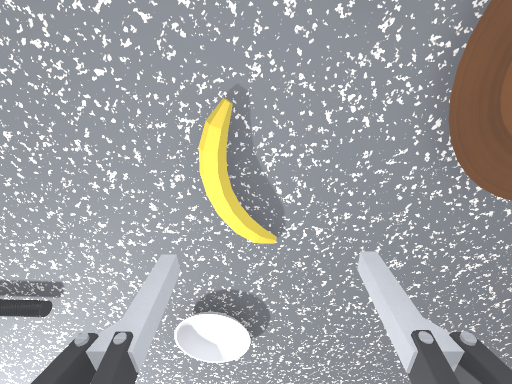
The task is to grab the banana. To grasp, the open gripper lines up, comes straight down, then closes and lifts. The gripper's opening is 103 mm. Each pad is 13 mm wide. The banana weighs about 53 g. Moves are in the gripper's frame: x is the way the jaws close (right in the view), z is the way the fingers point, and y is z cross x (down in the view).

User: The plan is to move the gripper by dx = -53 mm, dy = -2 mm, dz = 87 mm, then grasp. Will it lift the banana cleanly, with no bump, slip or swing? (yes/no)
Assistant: no

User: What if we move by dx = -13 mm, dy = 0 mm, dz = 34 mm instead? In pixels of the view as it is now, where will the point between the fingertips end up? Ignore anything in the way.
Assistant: (248, 228)

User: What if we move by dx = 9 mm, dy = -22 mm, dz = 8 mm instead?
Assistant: (282, 222)

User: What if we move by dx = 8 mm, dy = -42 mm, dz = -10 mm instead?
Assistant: (282, 205)

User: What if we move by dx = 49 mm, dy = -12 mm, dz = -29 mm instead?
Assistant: (378, 284)

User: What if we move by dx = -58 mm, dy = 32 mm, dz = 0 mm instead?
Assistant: (176, 303)

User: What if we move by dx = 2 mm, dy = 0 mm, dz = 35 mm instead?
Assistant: (269, 227)

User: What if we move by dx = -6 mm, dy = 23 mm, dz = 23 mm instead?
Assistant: (258, 264)

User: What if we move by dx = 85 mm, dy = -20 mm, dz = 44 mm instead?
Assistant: (390, 193)
